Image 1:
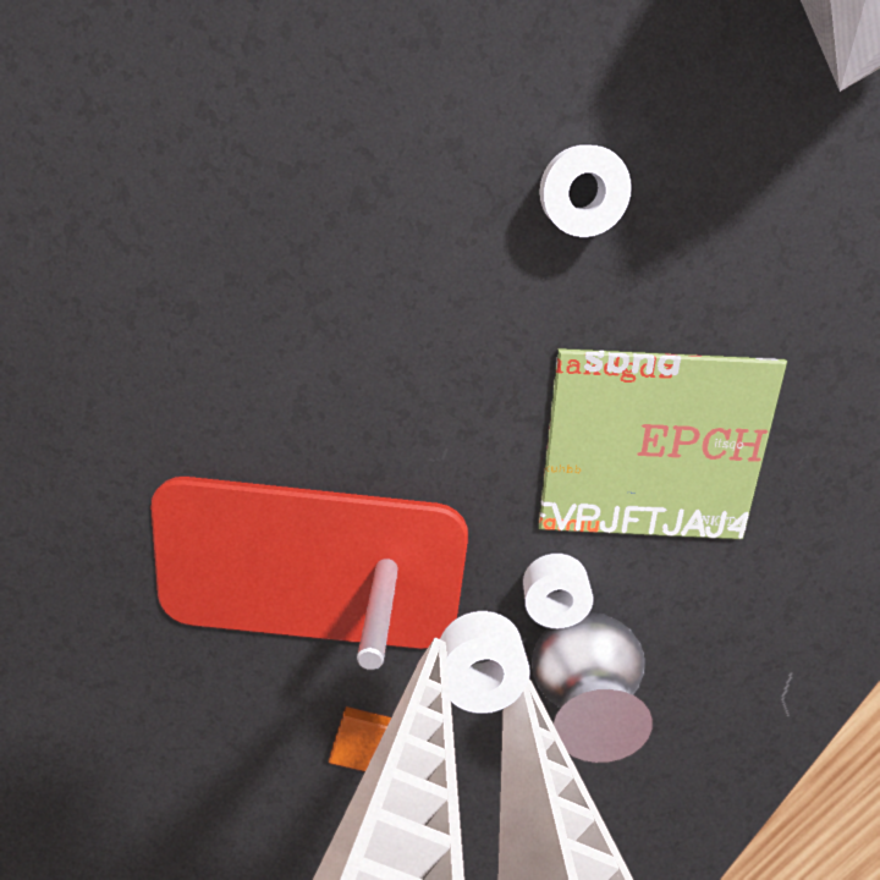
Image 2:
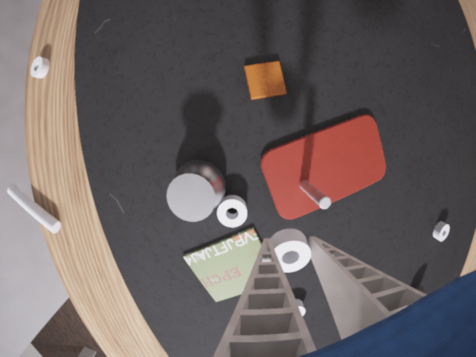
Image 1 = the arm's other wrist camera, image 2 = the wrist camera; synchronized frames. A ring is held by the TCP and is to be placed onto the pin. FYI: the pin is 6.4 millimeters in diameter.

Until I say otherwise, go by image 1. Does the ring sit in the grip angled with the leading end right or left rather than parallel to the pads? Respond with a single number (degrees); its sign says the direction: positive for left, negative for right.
2
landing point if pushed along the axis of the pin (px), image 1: (479, 635)
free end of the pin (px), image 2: (325, 203)
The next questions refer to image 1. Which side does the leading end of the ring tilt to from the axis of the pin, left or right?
left
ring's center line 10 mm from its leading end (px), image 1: (485, 675)
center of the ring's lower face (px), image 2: (287, 244)
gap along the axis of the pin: 4 mm
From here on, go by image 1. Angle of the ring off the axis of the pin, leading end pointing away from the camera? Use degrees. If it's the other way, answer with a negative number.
7
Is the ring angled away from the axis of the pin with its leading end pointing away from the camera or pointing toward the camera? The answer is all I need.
away
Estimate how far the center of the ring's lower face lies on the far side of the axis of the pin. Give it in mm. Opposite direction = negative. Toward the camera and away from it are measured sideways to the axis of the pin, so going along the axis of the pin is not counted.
-10
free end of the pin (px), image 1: (369, 660)
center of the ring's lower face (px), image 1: (479, 647)
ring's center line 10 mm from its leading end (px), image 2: (290, 257)
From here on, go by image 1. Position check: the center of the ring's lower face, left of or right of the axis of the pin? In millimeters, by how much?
right, 25 mm
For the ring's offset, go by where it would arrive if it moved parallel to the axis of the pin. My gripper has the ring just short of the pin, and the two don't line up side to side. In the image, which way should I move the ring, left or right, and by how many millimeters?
Left, 25 mm
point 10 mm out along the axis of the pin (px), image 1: (364, 691)
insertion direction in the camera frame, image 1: [0.02, -0.39, 0.92]
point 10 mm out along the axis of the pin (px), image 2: (333, 210)
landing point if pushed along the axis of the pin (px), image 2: (285, 240)
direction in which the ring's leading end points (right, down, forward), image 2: [0.04, -0.35, 0.94]
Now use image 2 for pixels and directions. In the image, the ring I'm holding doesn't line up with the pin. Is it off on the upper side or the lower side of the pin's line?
lower
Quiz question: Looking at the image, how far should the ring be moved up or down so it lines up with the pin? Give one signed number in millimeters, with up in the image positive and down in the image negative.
+19 mm
